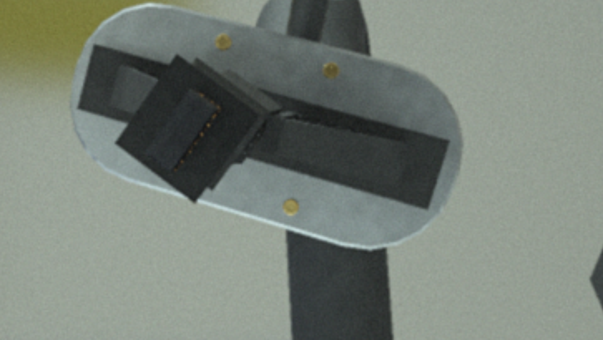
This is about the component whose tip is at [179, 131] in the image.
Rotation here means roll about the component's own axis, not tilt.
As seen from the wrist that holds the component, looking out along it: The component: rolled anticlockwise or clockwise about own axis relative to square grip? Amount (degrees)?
Anticlockwise, 20.8 degrees
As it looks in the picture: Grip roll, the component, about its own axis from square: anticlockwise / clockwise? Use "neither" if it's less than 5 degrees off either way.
Clockwise
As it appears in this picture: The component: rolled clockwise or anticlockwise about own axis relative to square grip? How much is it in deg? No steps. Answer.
Clockwise, 20.8 degrees
